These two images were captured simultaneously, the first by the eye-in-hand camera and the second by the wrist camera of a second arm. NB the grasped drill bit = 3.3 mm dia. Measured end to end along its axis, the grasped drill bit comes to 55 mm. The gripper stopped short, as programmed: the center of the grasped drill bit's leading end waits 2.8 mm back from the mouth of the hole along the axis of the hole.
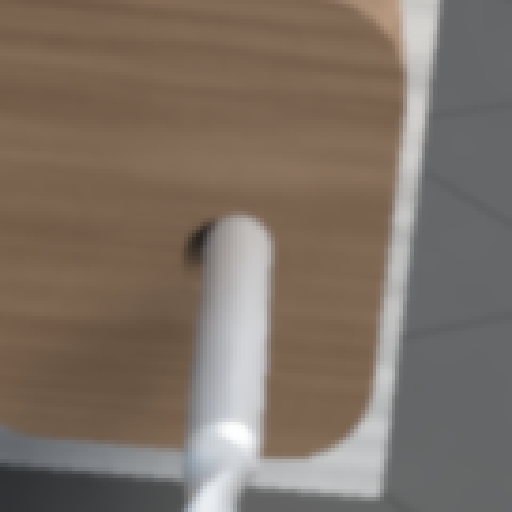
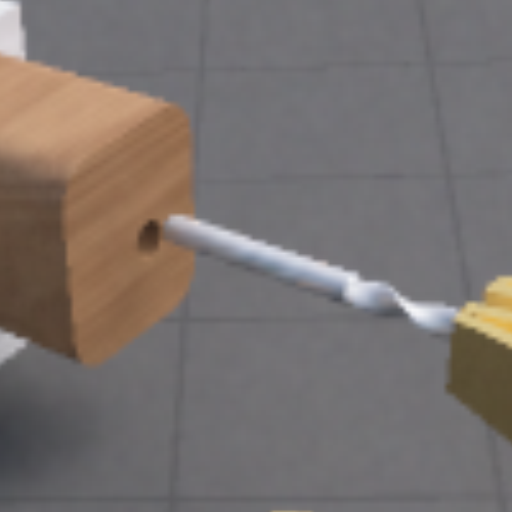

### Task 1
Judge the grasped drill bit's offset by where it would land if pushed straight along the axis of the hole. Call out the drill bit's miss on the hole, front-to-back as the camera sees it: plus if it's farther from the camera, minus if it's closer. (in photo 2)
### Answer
-0.8 mm

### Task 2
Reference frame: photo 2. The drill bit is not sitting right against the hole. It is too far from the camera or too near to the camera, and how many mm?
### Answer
Too near to the camera, by 0.8 mm.

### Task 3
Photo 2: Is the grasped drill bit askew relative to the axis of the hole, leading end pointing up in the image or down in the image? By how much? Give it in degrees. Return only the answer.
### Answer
0°

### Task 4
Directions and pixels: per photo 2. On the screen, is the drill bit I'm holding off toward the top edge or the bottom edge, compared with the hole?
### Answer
top
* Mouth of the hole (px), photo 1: [225, 260]
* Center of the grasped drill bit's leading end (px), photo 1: [238, 244]
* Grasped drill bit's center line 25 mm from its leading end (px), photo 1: [221, 464]
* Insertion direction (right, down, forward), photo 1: [-0.03, -0.57, 0.82]
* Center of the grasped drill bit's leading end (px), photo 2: [170, 227]
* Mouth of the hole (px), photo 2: [148, 239]
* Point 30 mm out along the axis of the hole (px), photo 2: [370, 317]
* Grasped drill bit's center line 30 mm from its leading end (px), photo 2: [396, 305]
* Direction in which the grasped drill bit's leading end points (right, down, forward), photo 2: [-0.78, -0.40, 0.48]
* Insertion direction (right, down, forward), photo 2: [-0.78, -0.40, 0.48]
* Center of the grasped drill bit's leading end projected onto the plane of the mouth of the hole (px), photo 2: [151, 220]
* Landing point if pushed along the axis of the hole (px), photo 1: [240, 224]
